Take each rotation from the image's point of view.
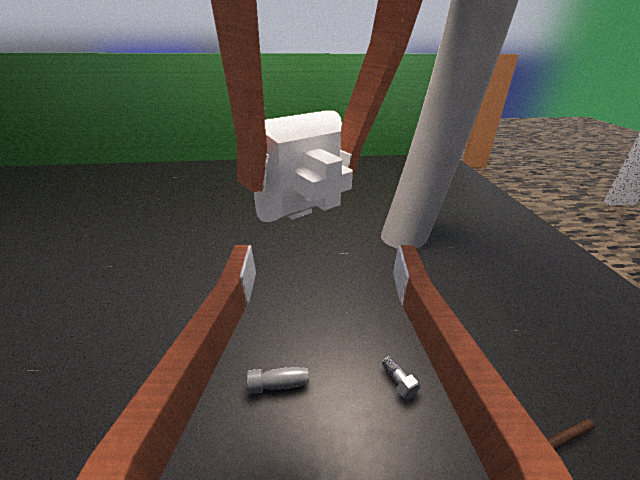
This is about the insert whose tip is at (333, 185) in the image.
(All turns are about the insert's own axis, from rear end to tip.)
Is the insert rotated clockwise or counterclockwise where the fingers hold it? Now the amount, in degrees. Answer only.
counterclockwise, 12°

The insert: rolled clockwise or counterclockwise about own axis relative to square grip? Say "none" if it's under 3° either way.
counterclockwise
